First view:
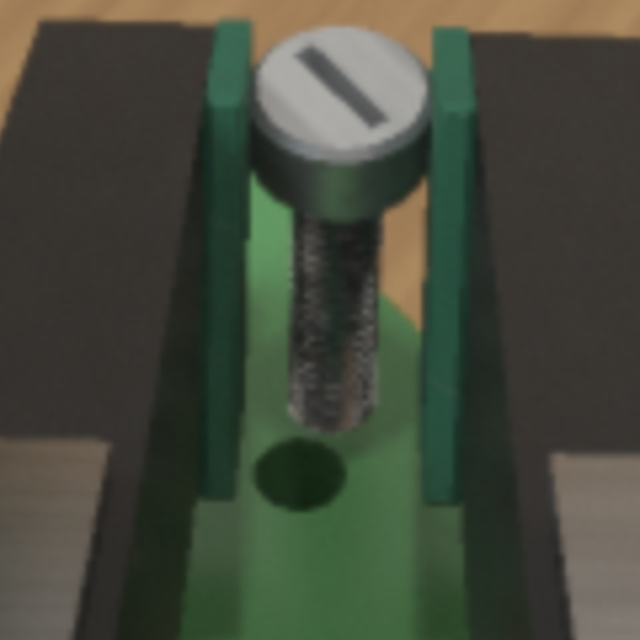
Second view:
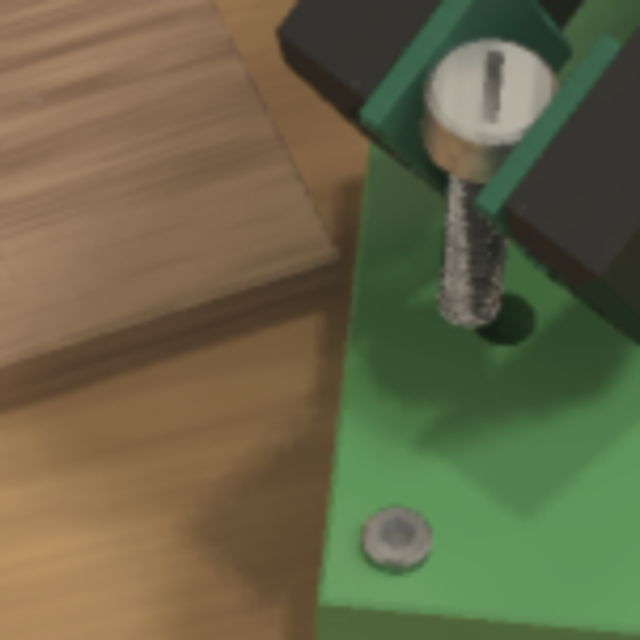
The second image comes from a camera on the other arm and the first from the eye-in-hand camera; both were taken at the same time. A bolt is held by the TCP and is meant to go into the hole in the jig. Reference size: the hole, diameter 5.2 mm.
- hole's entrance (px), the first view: x=299, y=474
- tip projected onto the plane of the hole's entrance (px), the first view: x=330, y=437
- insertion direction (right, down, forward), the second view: [-0.01, 0.47, 0.88]
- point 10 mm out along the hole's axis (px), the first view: x=302, y=358
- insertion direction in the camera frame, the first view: [-0.04, 0.69, 0.72]
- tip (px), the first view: x=331, y=401

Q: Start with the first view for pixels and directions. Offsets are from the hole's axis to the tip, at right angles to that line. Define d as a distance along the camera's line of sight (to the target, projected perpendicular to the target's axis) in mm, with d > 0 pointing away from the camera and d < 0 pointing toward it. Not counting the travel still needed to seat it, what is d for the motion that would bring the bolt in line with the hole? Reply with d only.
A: -3
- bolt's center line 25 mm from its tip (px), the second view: x=492, y=88
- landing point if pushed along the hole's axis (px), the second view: x=465, y=327
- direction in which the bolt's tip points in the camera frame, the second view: [-0.01, 0.48, 0.88]
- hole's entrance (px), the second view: x=503, y=319

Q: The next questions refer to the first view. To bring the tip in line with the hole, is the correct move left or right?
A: left

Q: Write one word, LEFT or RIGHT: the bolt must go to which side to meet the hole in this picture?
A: LEFT
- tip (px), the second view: x=468, y=302
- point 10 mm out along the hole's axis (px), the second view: x=513, y=240
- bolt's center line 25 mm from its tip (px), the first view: x=341, y=89
